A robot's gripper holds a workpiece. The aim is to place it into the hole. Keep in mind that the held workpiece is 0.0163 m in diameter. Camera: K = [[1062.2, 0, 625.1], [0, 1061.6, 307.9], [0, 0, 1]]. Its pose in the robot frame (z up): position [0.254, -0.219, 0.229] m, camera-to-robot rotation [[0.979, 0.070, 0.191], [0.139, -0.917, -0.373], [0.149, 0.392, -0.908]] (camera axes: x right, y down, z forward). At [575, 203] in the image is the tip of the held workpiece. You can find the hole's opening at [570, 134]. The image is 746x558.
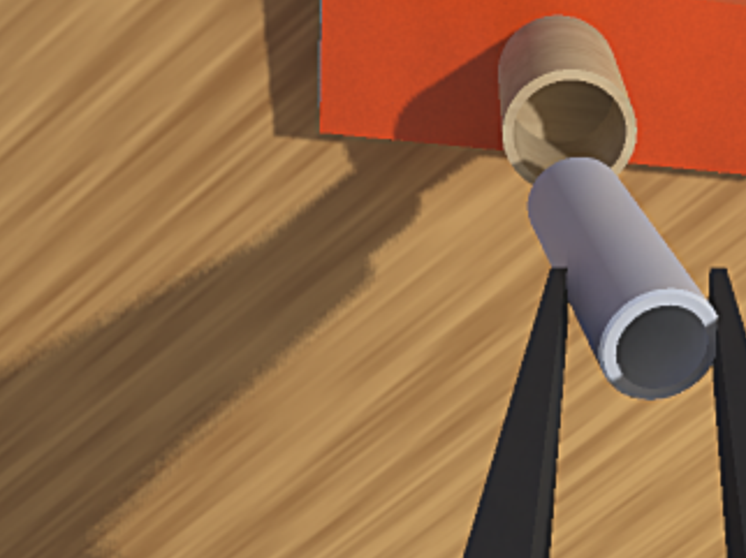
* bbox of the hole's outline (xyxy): [513, 79, 626, 186]
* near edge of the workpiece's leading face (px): [566, 158]
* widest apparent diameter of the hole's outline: 114 px
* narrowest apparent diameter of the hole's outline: 105 px
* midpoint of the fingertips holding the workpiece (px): [638, 287]
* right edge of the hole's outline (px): [625, 123]
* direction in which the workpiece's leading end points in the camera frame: [-0.27, -0.46, 0.85]
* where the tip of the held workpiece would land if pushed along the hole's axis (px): [571, 178]
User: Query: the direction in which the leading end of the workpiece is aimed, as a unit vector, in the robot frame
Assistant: [-0.13, 0.07, -0.99]
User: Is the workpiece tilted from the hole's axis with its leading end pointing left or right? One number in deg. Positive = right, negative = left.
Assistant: -9
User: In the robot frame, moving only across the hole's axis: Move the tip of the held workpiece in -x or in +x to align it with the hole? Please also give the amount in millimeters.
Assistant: 1 mm -x
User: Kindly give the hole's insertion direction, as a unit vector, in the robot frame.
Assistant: [0.00, 0.15, -0.99]
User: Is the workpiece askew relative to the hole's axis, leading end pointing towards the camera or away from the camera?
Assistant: away
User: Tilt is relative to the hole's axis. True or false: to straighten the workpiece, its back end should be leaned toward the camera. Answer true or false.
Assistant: false
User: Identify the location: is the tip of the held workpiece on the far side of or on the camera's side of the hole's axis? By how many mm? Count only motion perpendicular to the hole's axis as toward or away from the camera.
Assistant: 8 mm to the far side
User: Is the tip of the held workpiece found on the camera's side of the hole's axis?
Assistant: no
